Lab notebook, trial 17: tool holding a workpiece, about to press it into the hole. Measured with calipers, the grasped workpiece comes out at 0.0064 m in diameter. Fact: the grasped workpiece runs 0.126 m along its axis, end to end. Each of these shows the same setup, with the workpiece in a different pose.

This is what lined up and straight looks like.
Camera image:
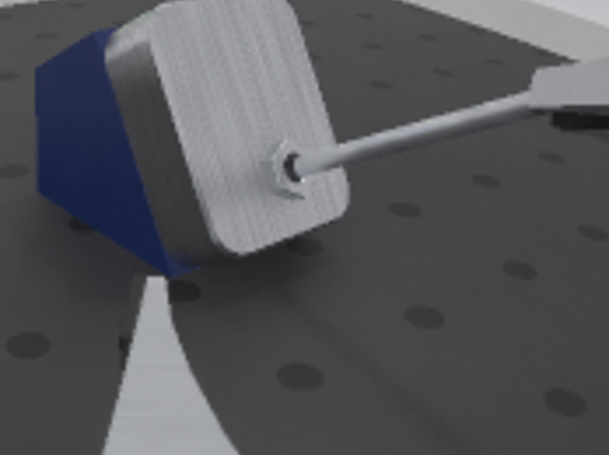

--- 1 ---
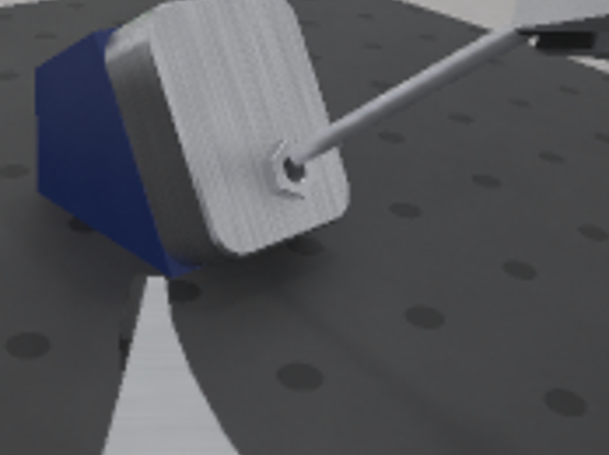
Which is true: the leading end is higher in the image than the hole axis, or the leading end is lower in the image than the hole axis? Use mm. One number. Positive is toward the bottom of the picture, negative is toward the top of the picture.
-3.2
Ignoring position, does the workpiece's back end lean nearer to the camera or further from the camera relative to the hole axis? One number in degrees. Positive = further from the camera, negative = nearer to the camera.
5.9
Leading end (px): (296, 157)
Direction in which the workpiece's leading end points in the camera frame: [-0.60, 0.29, 0.75]
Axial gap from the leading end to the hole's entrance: 0.8 mm

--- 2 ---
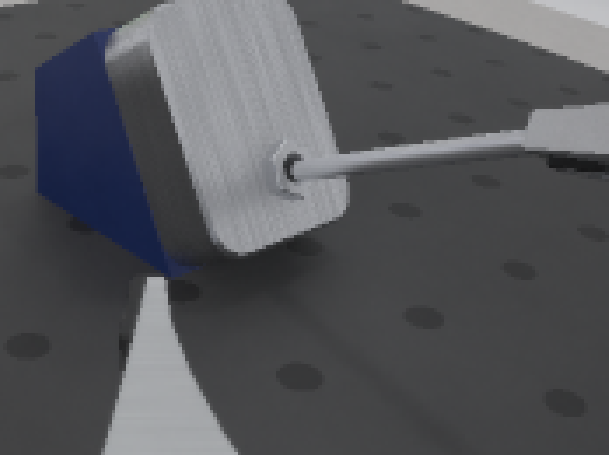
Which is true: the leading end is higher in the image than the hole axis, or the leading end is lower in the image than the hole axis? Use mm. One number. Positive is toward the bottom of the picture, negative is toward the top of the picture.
1.2
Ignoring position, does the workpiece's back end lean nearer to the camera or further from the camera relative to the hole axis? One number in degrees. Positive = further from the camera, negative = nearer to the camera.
-2.7
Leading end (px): (300, 171)
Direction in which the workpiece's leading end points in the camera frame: [-0.57, 0.00, 0.82]
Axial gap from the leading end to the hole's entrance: 2.1 mm

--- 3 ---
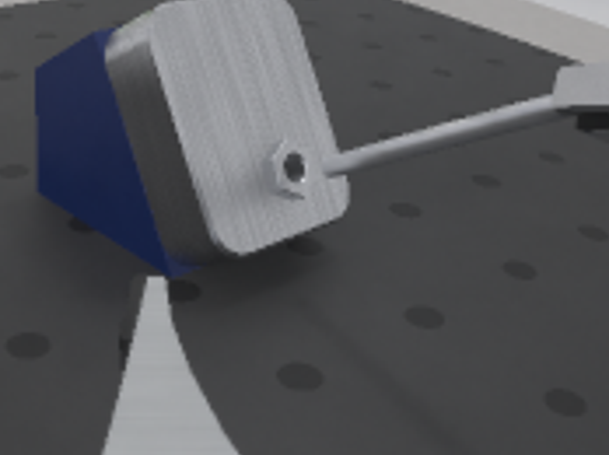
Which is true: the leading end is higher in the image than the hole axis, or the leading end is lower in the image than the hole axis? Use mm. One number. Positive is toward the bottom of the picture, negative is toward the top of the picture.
2.5
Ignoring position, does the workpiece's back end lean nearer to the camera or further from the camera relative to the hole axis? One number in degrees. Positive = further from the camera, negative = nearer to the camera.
-3.6
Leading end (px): (329, 168)
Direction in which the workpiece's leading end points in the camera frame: [-0.53, 0.08, 0.84]
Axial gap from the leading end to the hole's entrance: 11.4 mm

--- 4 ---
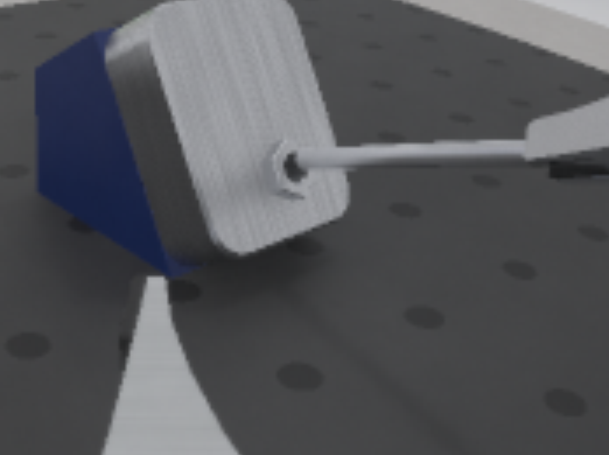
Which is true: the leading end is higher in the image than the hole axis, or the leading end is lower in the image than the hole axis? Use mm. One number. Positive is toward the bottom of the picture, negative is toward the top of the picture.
-1.8
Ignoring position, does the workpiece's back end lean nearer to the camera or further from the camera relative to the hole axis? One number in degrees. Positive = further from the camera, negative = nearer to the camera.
-5.0
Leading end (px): (304, 159)
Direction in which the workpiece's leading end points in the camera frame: [-0.55, -0.08, 0.83]
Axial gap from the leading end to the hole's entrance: 2.0 mm

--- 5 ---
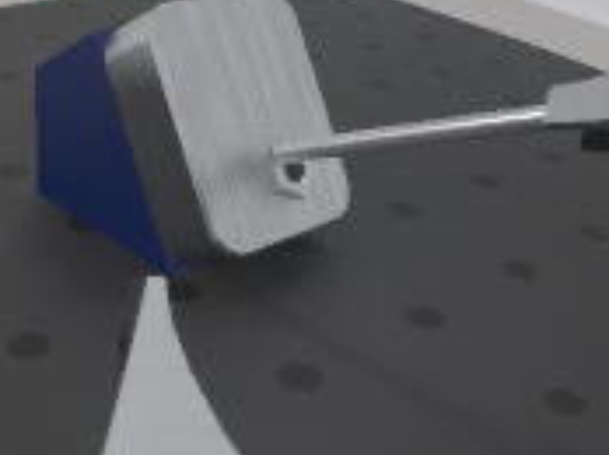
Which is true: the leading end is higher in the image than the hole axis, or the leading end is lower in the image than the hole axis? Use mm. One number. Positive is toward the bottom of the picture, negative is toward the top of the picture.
-5.4
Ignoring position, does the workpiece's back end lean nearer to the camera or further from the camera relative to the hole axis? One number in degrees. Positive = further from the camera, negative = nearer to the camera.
11.5
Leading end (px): (278, 154)
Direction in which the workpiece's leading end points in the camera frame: [-0.75, 0.04, 0.66]
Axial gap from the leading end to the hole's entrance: 2.7 mm

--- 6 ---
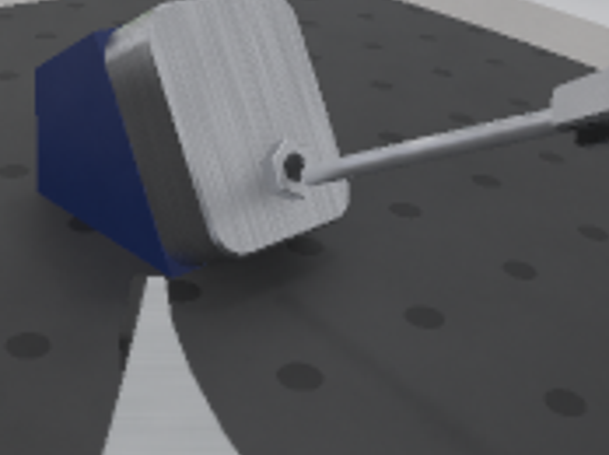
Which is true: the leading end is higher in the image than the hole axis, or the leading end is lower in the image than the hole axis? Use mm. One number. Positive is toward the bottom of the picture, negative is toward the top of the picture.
3.3
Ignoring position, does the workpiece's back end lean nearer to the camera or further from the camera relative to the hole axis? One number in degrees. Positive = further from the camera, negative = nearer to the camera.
2.0
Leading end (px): (309, 176)
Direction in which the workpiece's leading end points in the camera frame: [-0.62, 0.08, 0.78]
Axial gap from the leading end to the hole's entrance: 6.2 mm

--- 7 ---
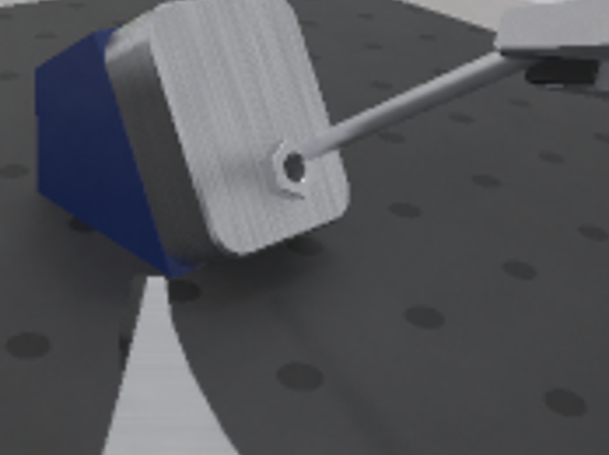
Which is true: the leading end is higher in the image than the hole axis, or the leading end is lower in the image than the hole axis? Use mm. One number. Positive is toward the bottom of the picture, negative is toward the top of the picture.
-4.1
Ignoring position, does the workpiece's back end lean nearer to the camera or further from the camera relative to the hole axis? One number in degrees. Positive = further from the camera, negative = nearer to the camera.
-8.0
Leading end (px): (308, 150)
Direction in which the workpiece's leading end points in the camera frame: [-0.45, 0.13, 0.89]
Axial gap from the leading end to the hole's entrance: 9.4 mm
